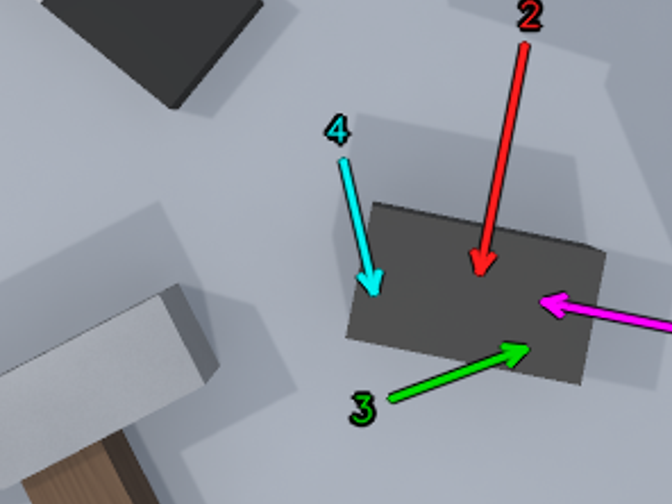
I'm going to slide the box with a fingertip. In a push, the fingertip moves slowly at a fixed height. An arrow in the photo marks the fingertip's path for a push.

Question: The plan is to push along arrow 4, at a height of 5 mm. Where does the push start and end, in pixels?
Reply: From [343, 161] to [373, 292]

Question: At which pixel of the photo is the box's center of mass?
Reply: [472, 289]

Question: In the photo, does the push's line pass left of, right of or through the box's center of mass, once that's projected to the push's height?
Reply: Left of it

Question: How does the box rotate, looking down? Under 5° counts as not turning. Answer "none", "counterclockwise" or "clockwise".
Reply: counterclockwise
